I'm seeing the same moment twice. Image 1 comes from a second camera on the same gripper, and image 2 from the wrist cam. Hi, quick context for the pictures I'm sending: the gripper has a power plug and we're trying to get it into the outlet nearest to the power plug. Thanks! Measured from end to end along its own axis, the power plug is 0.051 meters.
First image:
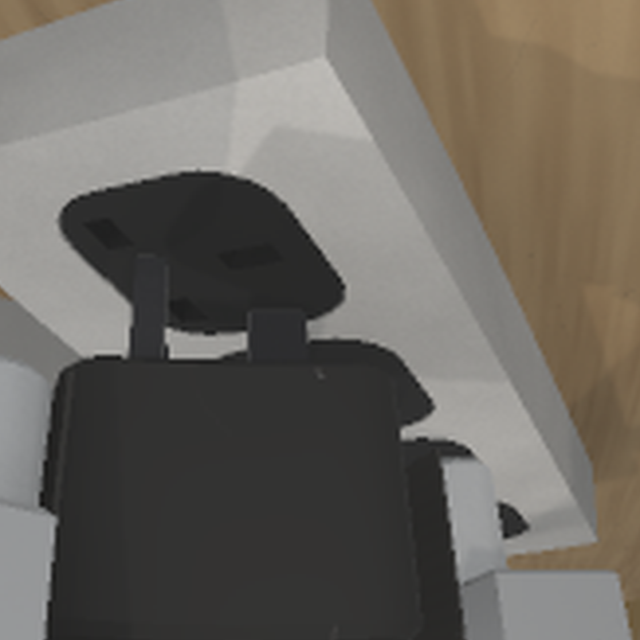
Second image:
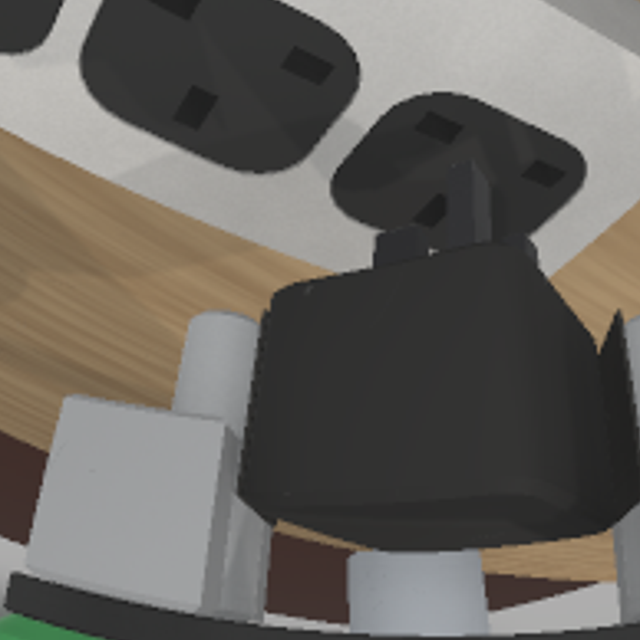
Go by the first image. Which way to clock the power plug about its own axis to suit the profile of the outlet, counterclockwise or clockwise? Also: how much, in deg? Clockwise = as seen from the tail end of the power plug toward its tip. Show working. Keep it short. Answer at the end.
Across its tip, its midline runs from (140, 312) to (304, 316)
Matched to the outlet, that would run from (152, 334) to (297, 294)
So it's rolled about 30° clockwise
Answer: 30 deg counterclockwise
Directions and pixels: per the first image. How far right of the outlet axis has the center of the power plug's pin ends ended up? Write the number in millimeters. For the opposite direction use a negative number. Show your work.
Tip at (222, 315), outlet at (204, 265)
Gap along the axis ≈ 7.5 mm
Pushed straight in, it lands at (229, 272)
Its miss has a component of 25.6 px right
Scale that way ≈ 6.91 px/mm
Offset = 25.6 / 6.91 = 3.7 mm
Answer: +3.7
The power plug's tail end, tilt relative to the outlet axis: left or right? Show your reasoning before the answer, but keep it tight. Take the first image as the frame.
Tip at (222, 315)
30 mm back along its center line: (221, 513)
If it were straight, that would be at (191, 515)
The difference has a component of 28.8 px right
At about 8.23 px/mm, that's 28.8 / 8.23 = 3.5 mm
Its tail end leans asin(3.5 / 30) = 7° that way, so its tip points left
Answer: Right
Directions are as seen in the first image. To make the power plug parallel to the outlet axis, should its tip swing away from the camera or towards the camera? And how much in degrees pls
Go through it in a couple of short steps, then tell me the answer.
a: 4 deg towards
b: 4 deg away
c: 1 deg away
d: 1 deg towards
If it were straight, the power plug would be seen about 61° from end-on
It's seen about 57° from end-on
Its tail end leans 61 - 57 = 4° towards the camera, so its tip points away from the camera
Answer: a
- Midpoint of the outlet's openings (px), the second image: (460, 186)
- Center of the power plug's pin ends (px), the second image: (442, 223)
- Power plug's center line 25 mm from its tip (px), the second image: (442, 361)
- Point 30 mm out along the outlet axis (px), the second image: (481, 333)
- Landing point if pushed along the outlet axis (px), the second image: (438, 190)
